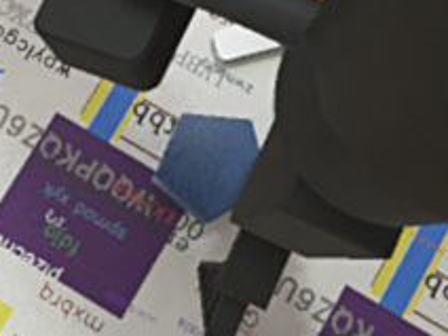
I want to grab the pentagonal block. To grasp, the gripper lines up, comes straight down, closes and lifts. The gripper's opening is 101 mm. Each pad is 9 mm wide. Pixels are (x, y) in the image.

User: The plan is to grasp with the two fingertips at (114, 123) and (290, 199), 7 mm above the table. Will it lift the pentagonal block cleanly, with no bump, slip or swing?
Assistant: Yes
